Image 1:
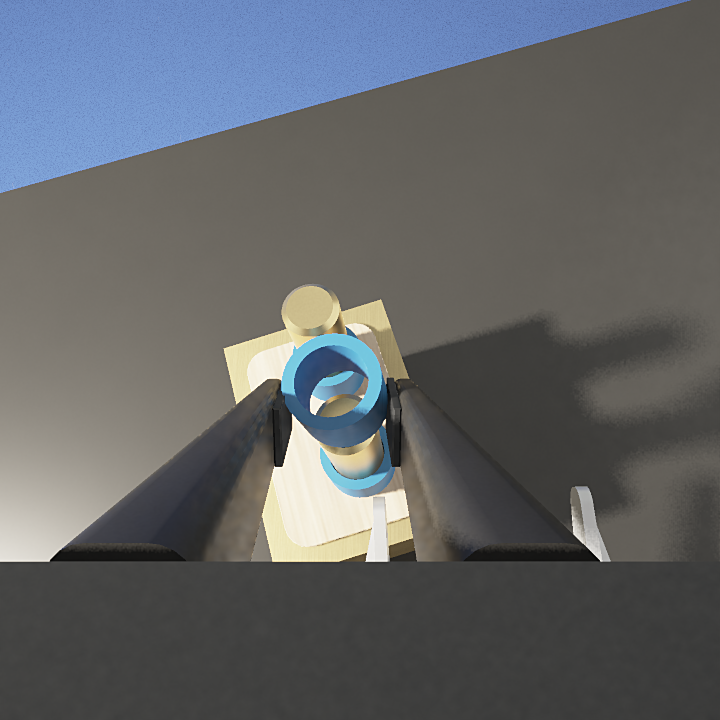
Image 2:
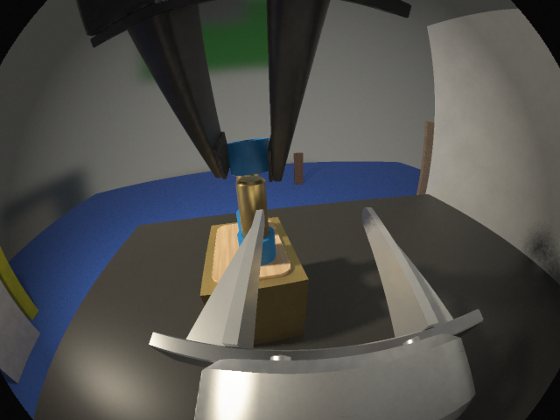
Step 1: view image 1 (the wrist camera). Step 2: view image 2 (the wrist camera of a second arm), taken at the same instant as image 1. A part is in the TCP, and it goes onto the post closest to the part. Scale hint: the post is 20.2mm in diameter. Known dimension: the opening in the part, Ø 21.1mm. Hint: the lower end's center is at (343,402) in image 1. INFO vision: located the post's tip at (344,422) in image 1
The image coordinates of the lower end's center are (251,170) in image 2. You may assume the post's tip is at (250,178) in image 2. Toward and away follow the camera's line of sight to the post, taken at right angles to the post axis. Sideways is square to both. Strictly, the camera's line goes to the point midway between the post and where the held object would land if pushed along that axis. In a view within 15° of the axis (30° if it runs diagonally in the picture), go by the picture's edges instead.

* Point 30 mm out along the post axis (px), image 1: (331,392)
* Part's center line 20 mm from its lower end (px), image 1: (331,381)
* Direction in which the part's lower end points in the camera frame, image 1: [0.16, 0.35, 0.92]
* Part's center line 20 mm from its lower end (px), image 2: (247,141)
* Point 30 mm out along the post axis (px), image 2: (246,133)
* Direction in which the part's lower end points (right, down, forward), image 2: [0.09, 0.90, 0.44]
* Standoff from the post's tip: 4.6 mm
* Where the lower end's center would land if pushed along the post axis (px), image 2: (252,176)
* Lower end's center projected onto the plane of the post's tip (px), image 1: (345,407)

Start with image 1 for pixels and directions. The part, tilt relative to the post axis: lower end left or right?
Right

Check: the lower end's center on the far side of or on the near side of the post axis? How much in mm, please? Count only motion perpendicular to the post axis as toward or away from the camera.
Far side, 4.6 mm

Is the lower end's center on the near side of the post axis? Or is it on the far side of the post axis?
Far side
